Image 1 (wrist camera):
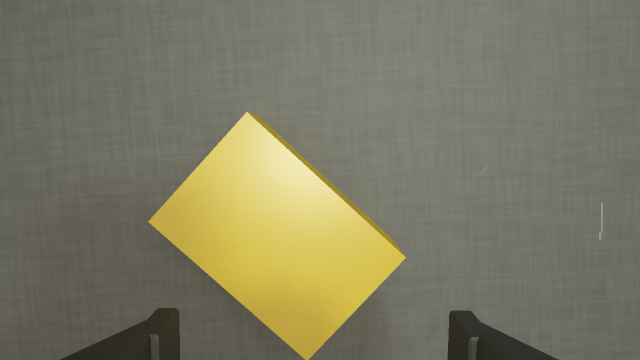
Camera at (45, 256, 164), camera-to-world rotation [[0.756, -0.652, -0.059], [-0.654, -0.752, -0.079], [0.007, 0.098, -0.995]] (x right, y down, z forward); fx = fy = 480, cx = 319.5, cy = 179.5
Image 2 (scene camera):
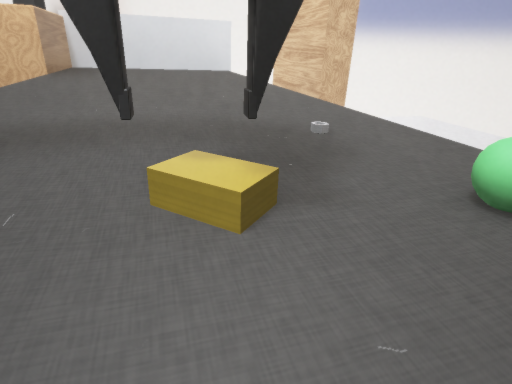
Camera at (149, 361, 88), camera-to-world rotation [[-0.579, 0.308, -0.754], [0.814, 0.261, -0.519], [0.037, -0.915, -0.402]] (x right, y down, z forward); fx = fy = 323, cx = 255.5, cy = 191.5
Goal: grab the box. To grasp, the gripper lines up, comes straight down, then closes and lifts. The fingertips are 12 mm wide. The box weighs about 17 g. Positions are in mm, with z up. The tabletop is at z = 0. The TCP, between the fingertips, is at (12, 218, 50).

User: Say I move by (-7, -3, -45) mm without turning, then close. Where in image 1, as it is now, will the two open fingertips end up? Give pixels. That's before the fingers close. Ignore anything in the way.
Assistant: (207, 300) and (400, 301)

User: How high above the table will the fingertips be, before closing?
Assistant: 5 mm

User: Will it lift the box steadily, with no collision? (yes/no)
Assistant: no
